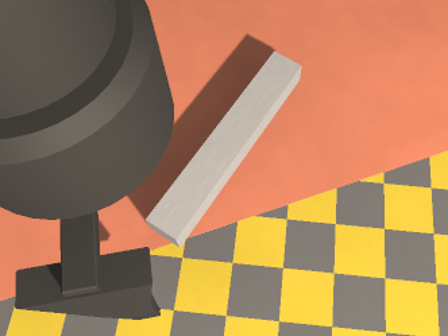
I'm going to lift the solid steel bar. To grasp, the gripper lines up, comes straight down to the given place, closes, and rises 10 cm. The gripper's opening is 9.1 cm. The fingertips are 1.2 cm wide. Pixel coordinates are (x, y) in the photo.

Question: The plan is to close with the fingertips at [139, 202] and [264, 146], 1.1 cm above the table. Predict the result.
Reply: It swings in the fingers, since they grip too far from its center of mass.
